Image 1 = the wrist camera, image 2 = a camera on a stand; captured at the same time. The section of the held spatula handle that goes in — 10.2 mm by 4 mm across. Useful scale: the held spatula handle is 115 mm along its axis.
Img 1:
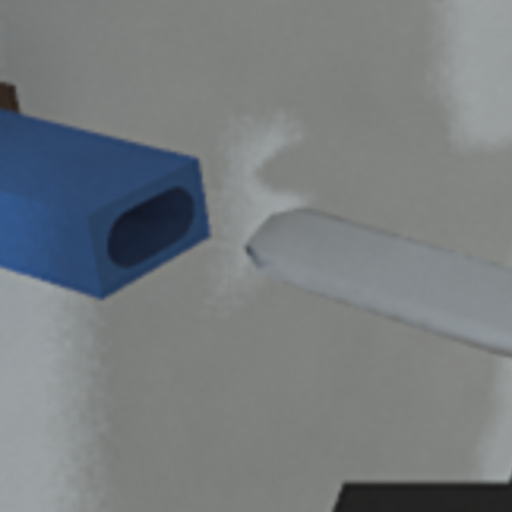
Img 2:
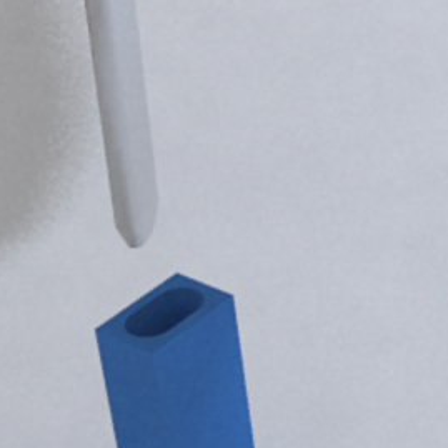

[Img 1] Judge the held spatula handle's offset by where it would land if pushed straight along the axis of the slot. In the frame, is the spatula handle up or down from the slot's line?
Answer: It's up from the line in the frame.

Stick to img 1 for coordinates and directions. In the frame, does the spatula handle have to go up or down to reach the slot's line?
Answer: It has to go down in the frame.

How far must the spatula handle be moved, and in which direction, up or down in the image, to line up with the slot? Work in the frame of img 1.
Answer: 3 mm down

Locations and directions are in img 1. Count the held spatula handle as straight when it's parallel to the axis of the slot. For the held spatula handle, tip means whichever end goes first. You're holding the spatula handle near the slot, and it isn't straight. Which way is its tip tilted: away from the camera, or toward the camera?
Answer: away

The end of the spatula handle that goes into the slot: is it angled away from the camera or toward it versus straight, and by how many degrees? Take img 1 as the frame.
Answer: Away from the camera, 2°

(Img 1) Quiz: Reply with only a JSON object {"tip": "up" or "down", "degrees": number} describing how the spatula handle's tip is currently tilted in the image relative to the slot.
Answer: {"tip": "up", "degrees": 2}

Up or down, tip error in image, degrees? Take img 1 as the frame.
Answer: Up 2°

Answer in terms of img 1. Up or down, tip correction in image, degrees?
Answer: Down 2°

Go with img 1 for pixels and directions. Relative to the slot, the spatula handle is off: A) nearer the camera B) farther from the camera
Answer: B

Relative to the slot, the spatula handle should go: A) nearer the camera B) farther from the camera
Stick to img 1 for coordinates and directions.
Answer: A

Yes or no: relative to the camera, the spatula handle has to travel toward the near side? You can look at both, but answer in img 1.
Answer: Yes

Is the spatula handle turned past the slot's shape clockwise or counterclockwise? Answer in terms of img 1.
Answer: counterclockwise
